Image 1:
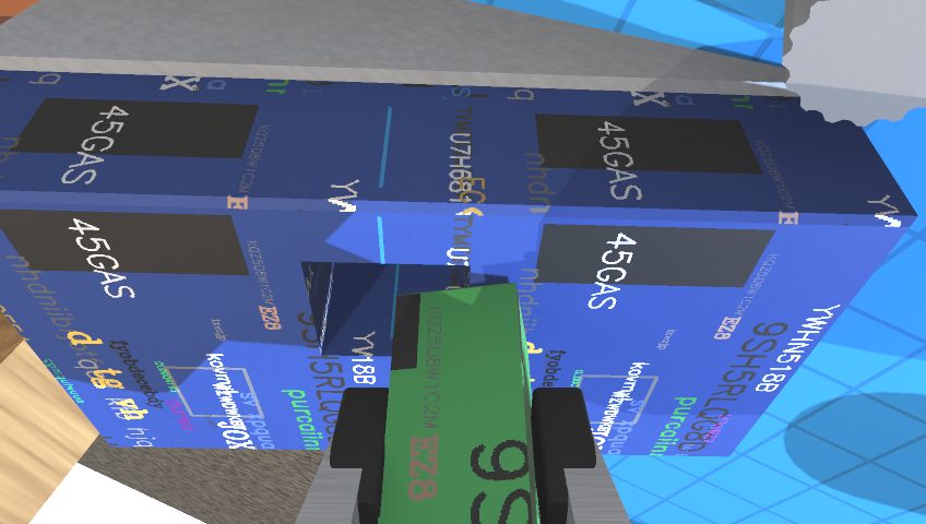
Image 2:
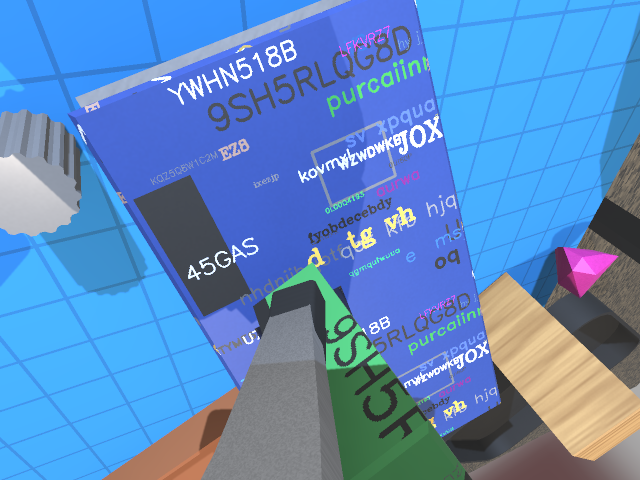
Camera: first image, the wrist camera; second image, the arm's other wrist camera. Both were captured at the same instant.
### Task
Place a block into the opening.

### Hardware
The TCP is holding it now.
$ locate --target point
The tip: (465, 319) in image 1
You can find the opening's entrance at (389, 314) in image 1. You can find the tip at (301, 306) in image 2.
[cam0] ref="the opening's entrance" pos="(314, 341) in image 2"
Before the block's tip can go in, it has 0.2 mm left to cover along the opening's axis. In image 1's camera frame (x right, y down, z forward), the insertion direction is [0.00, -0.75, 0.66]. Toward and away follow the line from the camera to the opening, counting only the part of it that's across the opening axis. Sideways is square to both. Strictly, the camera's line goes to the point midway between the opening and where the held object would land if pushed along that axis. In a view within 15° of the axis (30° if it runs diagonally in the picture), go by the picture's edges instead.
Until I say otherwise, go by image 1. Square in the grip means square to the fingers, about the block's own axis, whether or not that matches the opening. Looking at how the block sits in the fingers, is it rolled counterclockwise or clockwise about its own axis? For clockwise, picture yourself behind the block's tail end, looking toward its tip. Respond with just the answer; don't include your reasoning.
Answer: Counterclockwise

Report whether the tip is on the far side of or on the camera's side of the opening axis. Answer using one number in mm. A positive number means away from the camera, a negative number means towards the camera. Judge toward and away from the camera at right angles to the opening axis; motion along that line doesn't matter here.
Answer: 0.4

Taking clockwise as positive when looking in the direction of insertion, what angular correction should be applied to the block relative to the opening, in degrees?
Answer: 12°

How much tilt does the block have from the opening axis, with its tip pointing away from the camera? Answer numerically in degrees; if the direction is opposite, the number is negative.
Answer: 0
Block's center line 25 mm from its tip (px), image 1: (466, 490)
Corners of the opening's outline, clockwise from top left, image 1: (300, 261), (470, 265), (463, 358), (321, 355)
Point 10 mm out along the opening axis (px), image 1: (384, 375)
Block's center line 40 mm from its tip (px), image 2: (373, 438)
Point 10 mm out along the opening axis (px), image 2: (327, 366)
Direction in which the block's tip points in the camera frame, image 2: [-0.31, -0.36, 0.88]
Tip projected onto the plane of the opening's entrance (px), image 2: (301, 306)
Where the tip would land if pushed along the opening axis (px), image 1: (465, 318)
